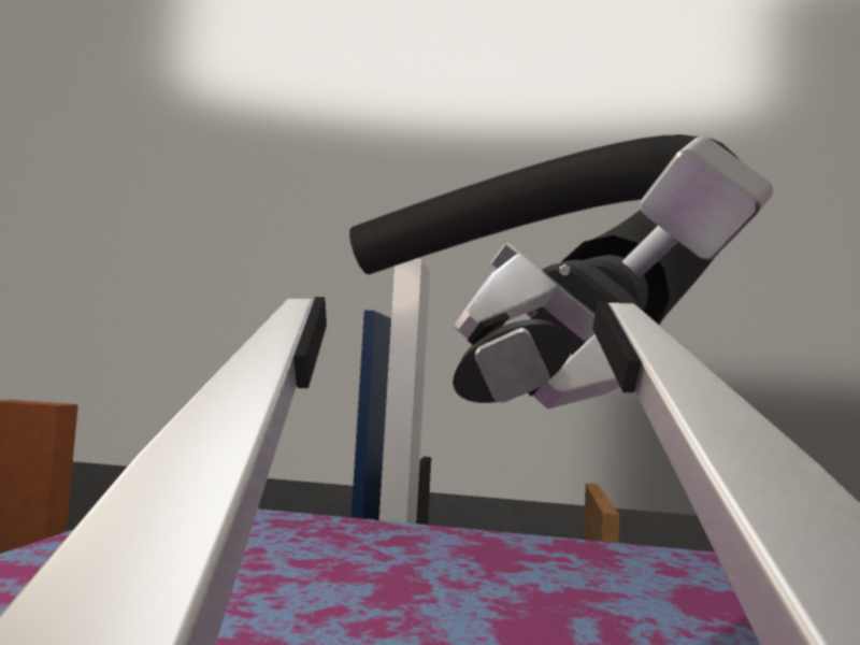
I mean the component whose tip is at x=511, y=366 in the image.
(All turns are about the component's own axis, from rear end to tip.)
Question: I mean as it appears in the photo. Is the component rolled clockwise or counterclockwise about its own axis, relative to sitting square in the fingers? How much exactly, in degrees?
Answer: clockwise, 25 degrees
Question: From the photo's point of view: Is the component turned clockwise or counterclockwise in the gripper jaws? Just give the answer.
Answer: clockwise
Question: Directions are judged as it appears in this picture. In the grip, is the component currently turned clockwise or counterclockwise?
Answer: clockwise
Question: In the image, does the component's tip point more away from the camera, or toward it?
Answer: toward
